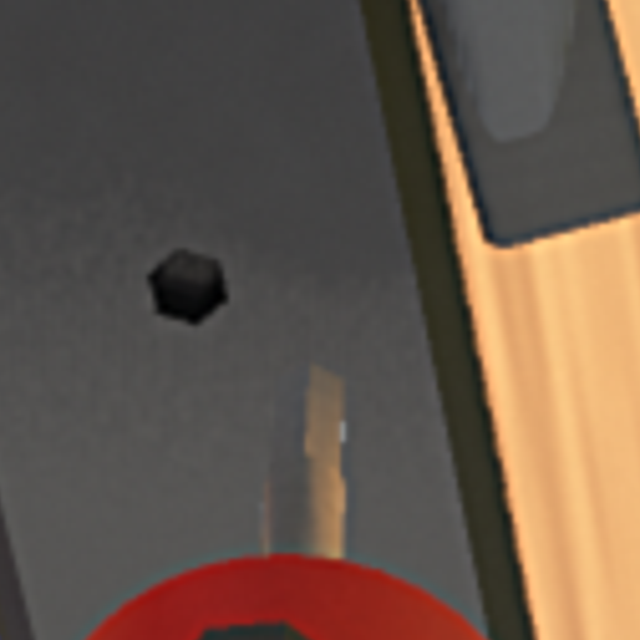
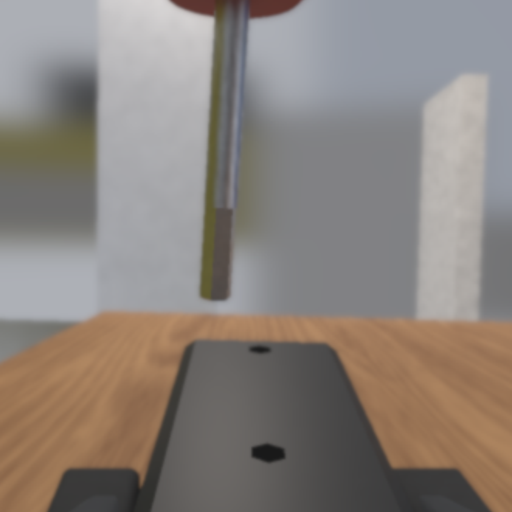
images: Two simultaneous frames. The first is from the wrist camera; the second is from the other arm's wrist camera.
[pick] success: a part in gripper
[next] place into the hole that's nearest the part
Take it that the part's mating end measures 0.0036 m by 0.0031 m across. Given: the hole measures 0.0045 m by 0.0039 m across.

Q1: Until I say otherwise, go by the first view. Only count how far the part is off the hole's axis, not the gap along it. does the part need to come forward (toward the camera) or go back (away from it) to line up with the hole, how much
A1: back, 1.6 mm

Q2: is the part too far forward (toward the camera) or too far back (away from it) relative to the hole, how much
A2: too far forward, 1.6 mm

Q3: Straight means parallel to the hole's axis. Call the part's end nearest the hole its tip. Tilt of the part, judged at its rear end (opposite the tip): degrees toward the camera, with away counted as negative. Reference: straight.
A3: -3°

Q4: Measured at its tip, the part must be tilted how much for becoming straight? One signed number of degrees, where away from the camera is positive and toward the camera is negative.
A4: +3°

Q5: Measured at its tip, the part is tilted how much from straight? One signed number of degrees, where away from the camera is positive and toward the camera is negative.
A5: -3°

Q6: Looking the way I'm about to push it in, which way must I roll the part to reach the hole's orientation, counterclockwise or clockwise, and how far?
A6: Counterclockwise, 12°.

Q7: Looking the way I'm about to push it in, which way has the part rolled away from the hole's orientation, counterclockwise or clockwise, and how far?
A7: Clockwise, 12°.

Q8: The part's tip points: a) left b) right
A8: b

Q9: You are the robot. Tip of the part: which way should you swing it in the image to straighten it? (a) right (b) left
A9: b

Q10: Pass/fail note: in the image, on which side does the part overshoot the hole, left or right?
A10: Right

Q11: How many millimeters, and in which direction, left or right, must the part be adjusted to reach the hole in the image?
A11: 6.1 mm, left
